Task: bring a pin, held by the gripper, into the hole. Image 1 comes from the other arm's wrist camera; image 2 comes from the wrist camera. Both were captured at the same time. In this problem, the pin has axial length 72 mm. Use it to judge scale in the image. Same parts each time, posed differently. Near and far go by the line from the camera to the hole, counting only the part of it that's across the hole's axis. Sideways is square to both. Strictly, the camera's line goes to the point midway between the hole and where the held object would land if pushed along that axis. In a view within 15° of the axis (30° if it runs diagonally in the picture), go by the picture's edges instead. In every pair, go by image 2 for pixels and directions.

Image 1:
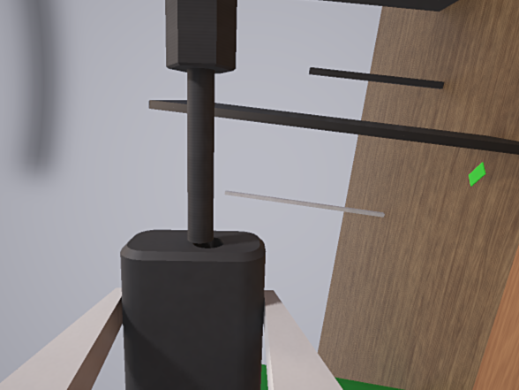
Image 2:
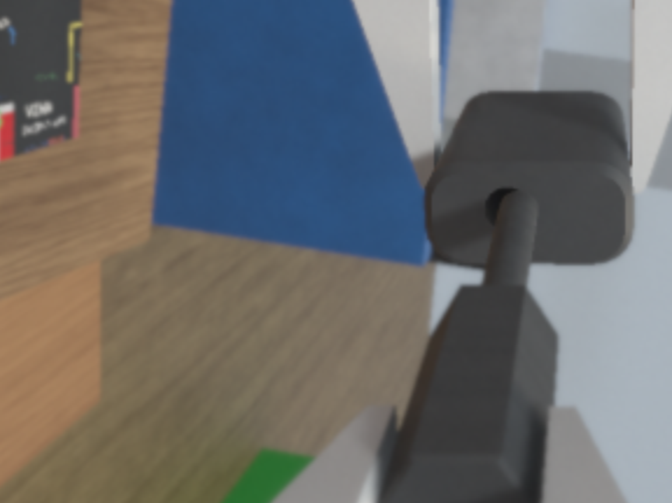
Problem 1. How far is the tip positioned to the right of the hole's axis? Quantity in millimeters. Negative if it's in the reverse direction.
1.8
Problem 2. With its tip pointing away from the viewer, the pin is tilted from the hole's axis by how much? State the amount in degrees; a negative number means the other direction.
0

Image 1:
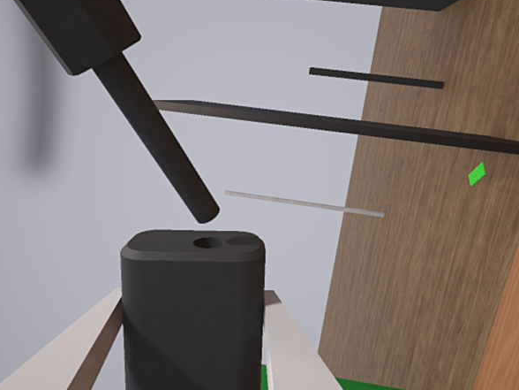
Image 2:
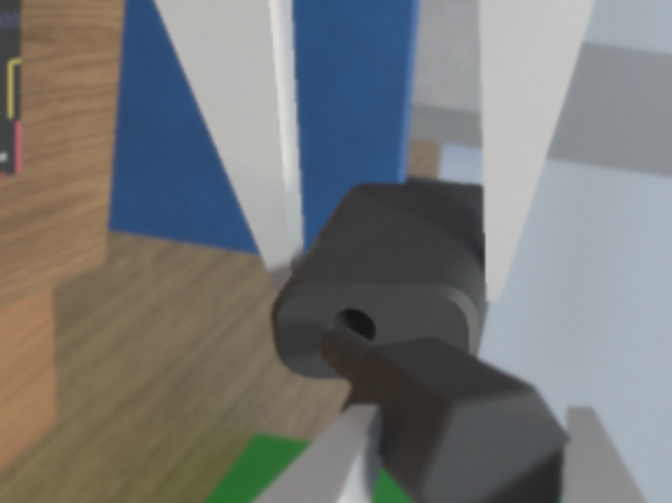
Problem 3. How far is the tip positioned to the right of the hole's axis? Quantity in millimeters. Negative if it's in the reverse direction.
-0.6
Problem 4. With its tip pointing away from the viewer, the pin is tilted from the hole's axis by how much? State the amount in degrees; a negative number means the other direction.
31

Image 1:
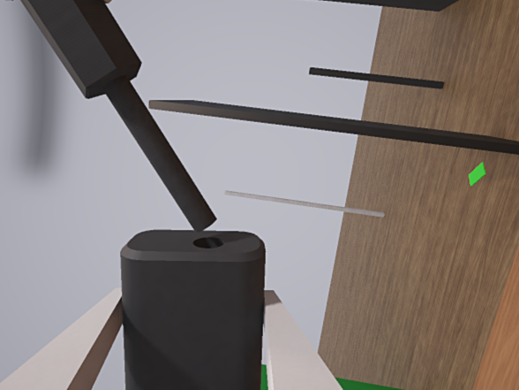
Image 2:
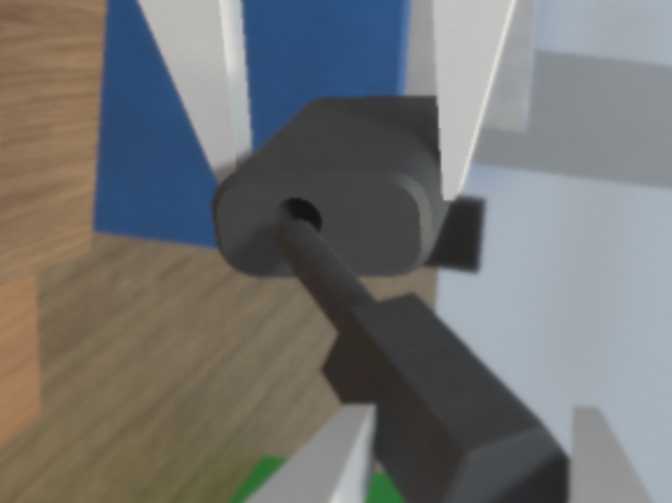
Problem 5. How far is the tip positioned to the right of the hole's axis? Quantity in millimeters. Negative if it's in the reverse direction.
0.8
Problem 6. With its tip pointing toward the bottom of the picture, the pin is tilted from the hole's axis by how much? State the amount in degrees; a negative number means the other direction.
1

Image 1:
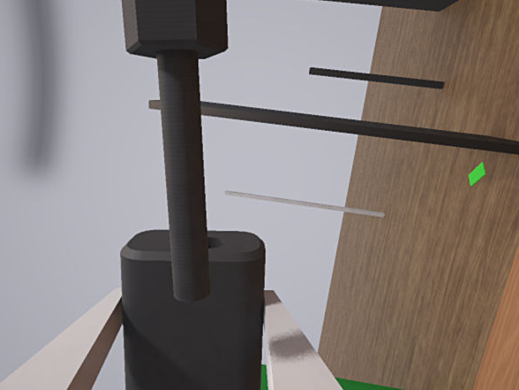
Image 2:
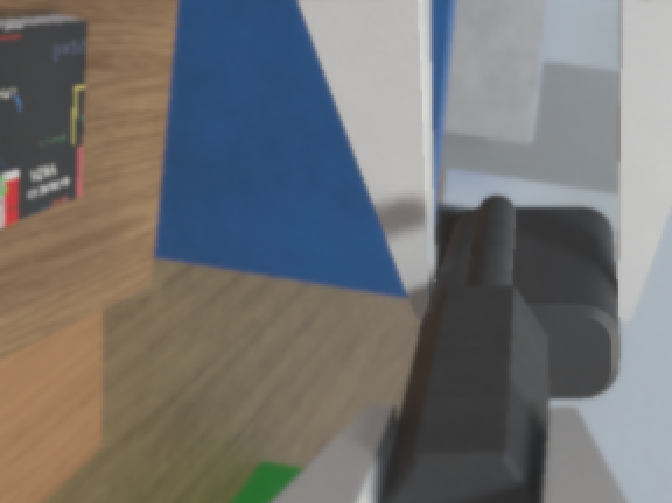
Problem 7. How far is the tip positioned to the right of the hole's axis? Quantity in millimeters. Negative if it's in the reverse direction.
-5.0
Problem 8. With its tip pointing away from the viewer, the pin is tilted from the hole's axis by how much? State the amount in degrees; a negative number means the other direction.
1
